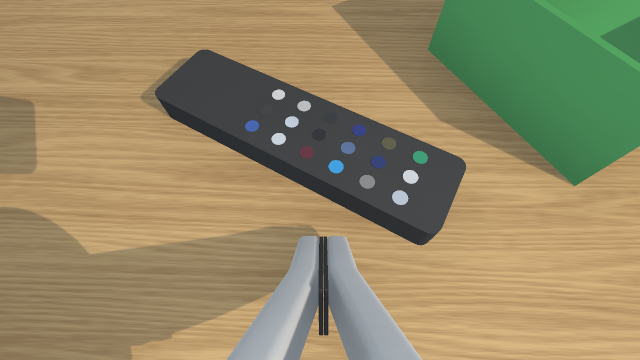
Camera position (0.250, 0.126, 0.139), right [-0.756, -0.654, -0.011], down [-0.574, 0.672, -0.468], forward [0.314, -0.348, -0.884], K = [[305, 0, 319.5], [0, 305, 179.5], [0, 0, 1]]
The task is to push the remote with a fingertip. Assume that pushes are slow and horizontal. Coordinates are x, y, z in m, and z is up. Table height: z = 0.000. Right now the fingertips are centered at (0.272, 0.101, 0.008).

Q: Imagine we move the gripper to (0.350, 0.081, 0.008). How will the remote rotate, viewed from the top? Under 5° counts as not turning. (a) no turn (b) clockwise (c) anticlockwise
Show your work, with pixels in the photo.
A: The push goes from (323, 254) to (236, 130).
In the photo, it goes mostly up.
The center of mass is at (299, 135).
The push's line passes left of the center of mass.
Pushing up, left of the center of mass, turns it clockwise.
Answer: b

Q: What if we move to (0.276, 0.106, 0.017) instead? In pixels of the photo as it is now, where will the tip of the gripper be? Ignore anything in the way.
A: (307, 249)

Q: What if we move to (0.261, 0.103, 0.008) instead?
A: (340, 274)

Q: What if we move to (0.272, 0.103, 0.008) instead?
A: (319, 257)
